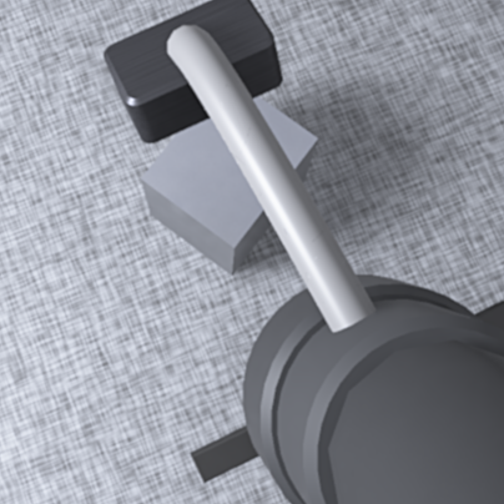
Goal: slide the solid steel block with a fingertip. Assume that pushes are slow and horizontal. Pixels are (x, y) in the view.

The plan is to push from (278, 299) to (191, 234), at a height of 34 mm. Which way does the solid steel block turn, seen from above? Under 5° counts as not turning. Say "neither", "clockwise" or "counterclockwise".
clockwise
